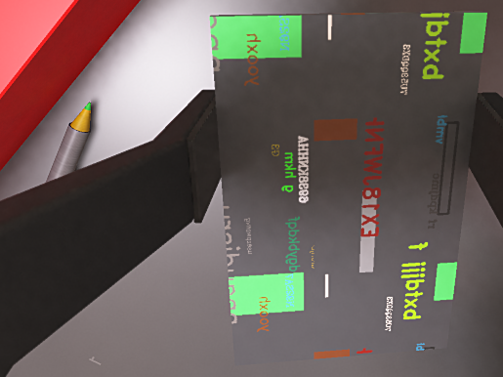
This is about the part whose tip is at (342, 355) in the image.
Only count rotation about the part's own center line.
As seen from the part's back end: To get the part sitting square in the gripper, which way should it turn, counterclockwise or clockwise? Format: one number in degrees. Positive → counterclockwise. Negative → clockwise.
-8
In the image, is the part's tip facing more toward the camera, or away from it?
Away
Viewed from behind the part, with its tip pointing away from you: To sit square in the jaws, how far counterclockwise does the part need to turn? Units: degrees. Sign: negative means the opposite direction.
-8
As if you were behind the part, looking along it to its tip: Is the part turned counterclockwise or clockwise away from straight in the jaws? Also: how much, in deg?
Counterclockwise, 8 degrees
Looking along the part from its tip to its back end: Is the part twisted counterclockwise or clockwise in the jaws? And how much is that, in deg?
Clockwise, 8 degrees
